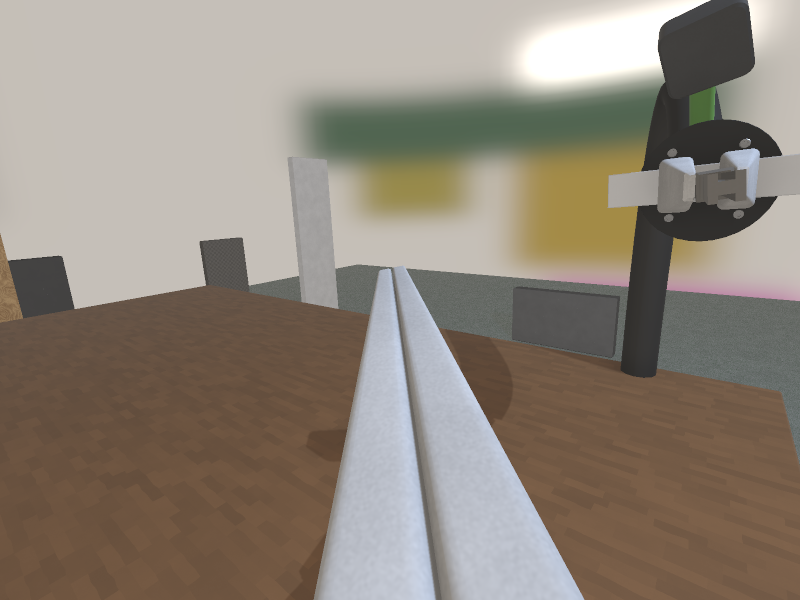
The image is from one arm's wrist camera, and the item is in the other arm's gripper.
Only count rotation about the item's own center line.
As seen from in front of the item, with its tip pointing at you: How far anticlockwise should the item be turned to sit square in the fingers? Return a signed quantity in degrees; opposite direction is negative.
-4.2
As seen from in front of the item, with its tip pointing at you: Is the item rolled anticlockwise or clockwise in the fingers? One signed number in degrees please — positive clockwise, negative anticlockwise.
-4.2
